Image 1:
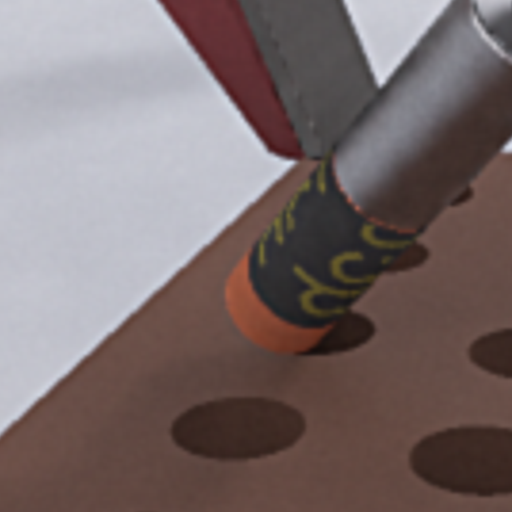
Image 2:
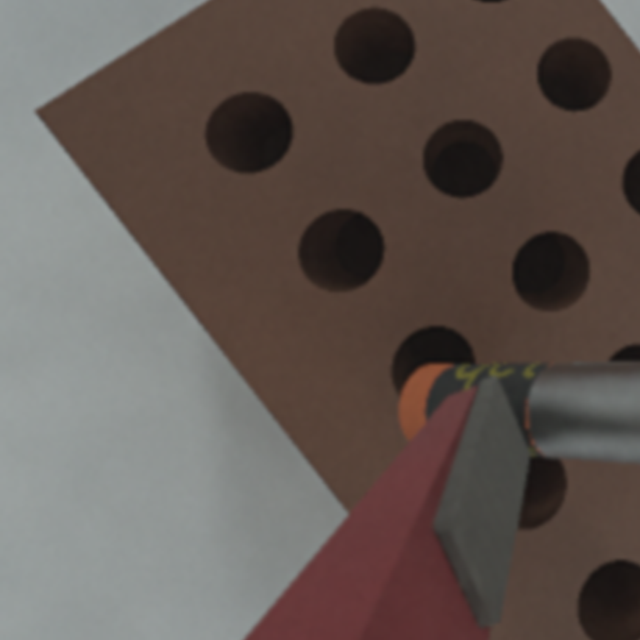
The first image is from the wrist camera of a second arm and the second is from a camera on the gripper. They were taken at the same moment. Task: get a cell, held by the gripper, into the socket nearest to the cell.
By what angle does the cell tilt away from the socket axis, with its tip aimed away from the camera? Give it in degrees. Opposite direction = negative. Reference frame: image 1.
36
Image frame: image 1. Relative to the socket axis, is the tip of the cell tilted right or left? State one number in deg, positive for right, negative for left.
-27
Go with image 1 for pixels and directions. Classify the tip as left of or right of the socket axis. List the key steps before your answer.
Tip at x=274, y=306, socket at x=315, y=330
Gap along the axis ≈ 3.4 mm
Pushed straight in, it lands at x=276, y=339
Its miss has a component of 40.0 px left
Scale that way ≈ 10.34 px/mm
Offset = 40.0 / 10.34 = 3.9 mm
So: left
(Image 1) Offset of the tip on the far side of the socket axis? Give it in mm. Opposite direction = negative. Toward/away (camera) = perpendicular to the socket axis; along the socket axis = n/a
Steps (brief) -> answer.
Tip at x=274, y=306, socket at x=315, y=330
Gap along the axis ≈ 3.4 mm
Pushed straight in, it lands at x=276, y=339
Its miss has a component of 7.9 px toward the camera
Scale that way ≈ 4.22 px/mm
Offset = 7.9 / 4.22 = 1.9 mm
So: -1.9
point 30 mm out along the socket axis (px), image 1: x=305, y=22
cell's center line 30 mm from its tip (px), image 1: x=433, y=126
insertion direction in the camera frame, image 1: [0.06, 0.91, 0.41]
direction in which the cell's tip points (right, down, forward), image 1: [-0.40, 0.46, 0.79]
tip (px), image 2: x=428, y=405
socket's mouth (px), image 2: x=433, y=368
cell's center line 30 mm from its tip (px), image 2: x=605, y=410
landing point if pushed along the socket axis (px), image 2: x=429, y=400
